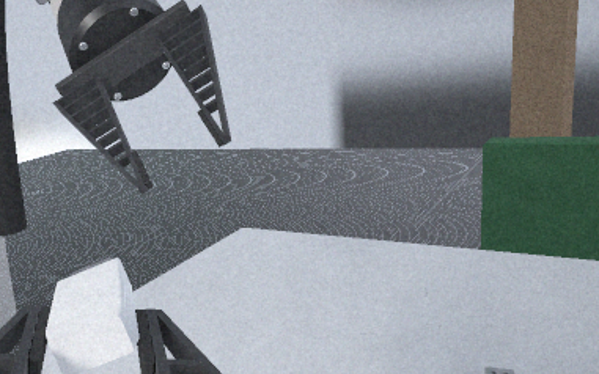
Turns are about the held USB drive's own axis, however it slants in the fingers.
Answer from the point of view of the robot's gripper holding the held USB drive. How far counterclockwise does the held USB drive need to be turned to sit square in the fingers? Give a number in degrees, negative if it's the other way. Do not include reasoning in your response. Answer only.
-24.7
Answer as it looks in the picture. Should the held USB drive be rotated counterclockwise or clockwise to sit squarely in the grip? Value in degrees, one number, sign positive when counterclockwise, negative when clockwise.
-24.7
